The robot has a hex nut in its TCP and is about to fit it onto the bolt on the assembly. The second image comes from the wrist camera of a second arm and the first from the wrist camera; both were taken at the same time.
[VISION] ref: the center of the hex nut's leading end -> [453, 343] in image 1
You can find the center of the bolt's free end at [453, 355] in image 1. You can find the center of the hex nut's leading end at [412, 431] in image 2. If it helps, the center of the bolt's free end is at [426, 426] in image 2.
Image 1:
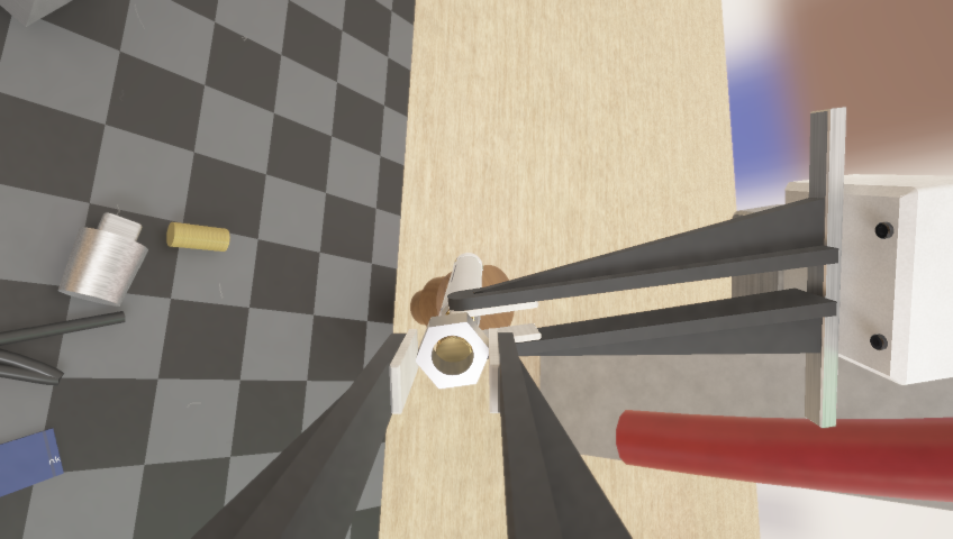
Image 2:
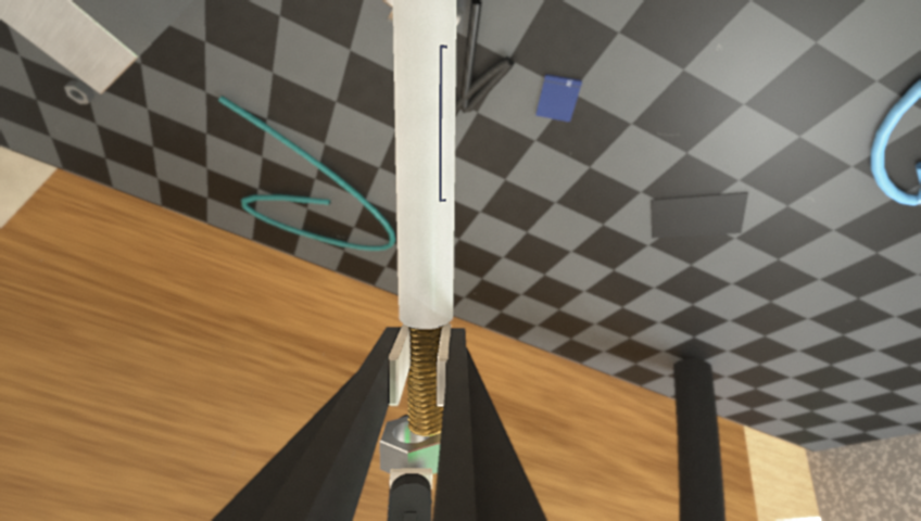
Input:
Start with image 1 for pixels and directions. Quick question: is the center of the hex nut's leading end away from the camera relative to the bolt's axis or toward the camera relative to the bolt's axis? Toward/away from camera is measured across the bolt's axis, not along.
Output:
toward

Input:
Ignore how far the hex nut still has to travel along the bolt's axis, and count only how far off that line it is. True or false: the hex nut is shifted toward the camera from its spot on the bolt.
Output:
True
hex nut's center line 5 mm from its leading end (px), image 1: [453, 350]
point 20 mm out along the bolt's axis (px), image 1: [447, 388]
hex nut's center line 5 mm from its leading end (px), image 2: [412, 448]
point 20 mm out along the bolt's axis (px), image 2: [426, 488]
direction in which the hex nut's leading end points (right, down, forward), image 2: [0.01, -0.97, -0.22]
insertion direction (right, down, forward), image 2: [0.02, -0.96, -0.26]
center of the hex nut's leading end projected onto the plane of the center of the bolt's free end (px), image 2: [412, 427]
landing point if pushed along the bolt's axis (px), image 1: [453, 341]

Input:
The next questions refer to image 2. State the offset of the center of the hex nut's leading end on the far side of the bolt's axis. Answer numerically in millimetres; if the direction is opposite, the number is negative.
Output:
0
